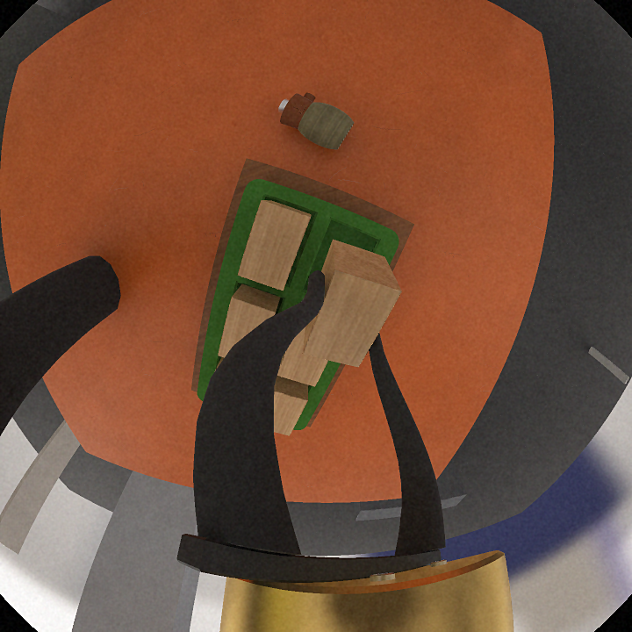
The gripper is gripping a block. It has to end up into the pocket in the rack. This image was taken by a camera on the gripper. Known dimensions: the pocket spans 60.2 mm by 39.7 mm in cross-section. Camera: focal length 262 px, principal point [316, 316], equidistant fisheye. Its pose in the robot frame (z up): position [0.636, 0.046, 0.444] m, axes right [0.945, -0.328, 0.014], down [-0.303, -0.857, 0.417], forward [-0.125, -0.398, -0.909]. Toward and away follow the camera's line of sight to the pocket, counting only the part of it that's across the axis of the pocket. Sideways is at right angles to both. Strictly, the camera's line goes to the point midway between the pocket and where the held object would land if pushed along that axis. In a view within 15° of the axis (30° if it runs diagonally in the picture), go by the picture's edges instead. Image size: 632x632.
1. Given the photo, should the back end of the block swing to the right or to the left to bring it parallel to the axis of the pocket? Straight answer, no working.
right
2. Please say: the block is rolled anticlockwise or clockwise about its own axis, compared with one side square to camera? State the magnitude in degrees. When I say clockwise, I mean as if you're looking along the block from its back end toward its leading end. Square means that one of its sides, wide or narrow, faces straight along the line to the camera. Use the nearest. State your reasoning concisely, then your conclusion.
Across its leading end, its midline runs from [319, 277] to [367, 292]
Square to the camera, that would run from [318, 287] to [369, 281]
So it's rolled about 26° clockwise
So: 26° clockwise
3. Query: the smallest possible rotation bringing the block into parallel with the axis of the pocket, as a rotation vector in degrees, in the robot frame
[-9, 6, 0]
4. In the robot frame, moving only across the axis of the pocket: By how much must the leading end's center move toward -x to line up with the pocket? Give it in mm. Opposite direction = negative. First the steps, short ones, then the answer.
Move to the right ≈ 2.8 mm, along [1.00, 0.07, 0.00]
Move away from the viewer ≈ -4.2 mm, along [0.07, -1.00, 0.00]
x: 2.8 × 1.0 + -4.2 × 0.07 = 2.5 mm
So: -2.5
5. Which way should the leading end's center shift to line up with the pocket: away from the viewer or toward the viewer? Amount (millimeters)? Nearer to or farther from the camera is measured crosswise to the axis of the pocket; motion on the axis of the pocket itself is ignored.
4.2 mm toward
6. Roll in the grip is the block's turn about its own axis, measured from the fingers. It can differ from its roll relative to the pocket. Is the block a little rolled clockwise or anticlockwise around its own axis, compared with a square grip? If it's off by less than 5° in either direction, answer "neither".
anticlockwise
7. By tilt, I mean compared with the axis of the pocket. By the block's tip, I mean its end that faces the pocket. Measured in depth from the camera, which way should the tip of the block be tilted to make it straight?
Away from the camera
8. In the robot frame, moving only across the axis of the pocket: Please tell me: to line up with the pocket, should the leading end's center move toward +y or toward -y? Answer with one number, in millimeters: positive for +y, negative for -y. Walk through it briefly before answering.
Move to the right ≈ 2.8 mm, along [1.00, 0.07, 0.00]
Move away from the viewer ≈ -4.2 mm, along [0.07, -1.00, 0.00]
y: 2.8 × 0.07 + -4.2 × -1.0 = 4.4 mm
So: 4.4
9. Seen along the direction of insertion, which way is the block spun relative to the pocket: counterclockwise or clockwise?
It's spun counterclockwise.
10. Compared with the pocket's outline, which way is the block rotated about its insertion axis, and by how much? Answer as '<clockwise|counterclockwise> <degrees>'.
counterclockwise 4
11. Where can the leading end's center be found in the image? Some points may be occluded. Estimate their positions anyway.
[344, 284]
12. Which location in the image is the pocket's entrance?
[340, 265]
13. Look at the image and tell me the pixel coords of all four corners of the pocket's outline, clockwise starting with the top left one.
[331, 219], [378, 239], [348, 306], [303, 290]
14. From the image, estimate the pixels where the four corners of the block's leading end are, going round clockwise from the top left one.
[333, 239], [383, 256], [352, 322], [307, 310]
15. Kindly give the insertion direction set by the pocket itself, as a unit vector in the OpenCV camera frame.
[-0.01, -0.42, 0.91]
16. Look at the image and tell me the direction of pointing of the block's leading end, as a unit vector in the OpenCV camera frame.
[0.03, -0.58, 0.81]
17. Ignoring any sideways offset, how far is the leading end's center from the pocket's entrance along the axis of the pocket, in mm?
Unclear from nearly end-on: about 25 to 47 mm. A side view would settle it.
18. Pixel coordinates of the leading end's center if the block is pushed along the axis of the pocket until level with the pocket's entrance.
[338, 271]
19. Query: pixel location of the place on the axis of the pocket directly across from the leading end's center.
[345, 277]
